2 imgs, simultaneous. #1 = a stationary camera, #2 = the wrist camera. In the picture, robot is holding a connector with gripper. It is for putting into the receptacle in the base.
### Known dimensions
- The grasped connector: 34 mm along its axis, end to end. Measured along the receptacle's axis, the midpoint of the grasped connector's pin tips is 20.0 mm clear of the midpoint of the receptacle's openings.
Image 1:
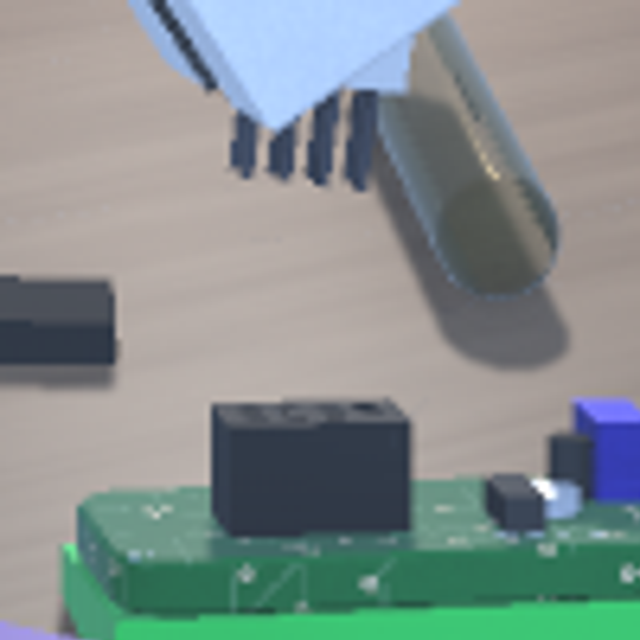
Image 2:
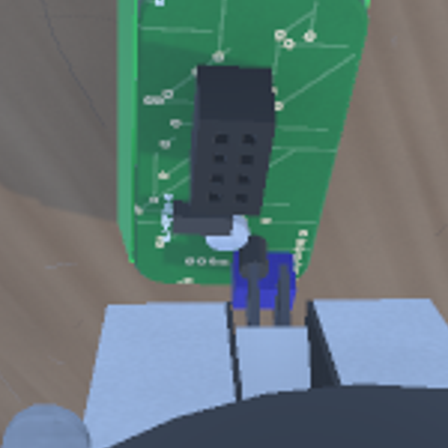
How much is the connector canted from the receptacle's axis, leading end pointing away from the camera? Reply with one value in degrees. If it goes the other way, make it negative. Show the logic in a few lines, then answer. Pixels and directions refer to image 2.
If it were straight, the connector would be seen about 51° from end-on
It's seen about 59° from end-on
Its tail end leans 59 - 51 = 8° further from the camera, so its leading end points nearer to the camera
Answer: -8
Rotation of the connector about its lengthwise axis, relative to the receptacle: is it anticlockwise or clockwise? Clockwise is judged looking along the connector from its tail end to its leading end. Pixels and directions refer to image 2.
Anticlockwise
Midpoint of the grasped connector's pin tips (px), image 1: (297, 179)
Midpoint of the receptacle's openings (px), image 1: (311, 412)
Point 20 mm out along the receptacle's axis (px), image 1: (309, 187)
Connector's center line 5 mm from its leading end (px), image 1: (305, 123)
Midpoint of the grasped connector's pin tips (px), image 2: (266, 289)
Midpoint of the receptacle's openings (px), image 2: (231, 170)
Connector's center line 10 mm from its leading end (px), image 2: (268, 363)
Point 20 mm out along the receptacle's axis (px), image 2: (237, 290)
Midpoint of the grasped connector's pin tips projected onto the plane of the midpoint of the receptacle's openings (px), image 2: (257, 169)
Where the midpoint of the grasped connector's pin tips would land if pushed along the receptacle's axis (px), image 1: (299, 404)
